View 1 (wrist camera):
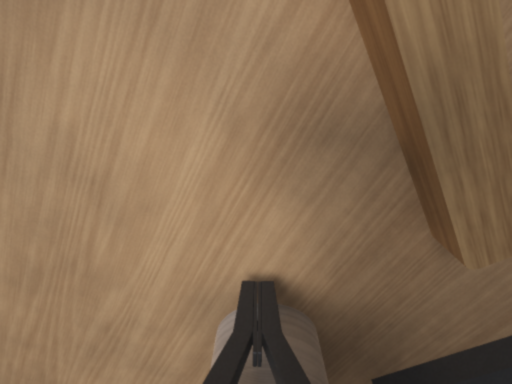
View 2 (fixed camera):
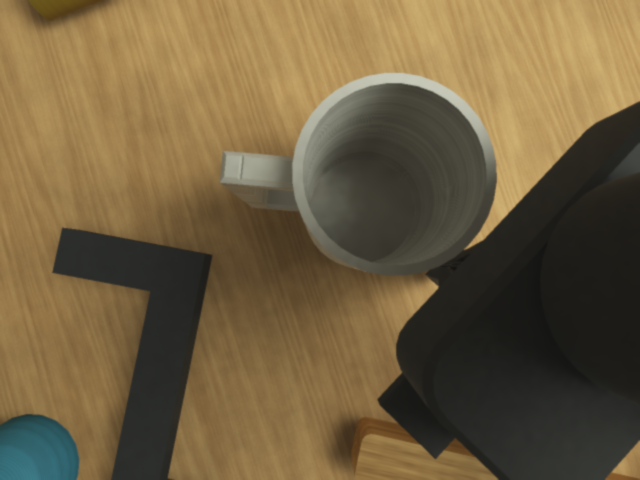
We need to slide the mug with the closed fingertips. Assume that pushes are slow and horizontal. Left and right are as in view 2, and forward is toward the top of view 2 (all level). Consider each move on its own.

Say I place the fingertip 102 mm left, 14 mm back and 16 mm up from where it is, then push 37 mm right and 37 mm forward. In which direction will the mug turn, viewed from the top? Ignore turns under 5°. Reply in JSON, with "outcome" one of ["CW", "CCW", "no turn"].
{"outcome": "no turn"}

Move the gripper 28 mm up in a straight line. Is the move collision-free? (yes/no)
yes

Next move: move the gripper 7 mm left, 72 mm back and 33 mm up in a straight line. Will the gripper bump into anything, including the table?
No
